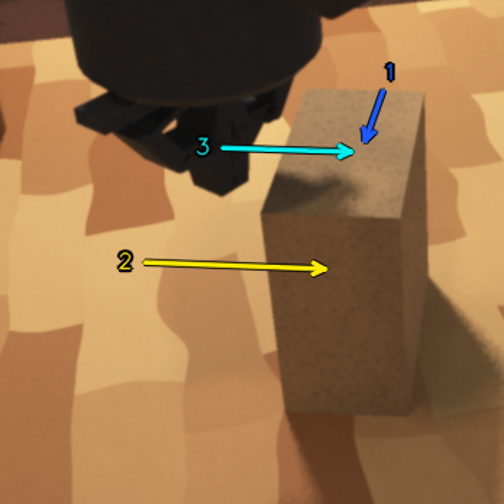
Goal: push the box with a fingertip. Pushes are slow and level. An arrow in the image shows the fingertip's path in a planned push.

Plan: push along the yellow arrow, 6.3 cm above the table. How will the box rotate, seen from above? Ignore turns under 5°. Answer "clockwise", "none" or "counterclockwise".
counterclockwise
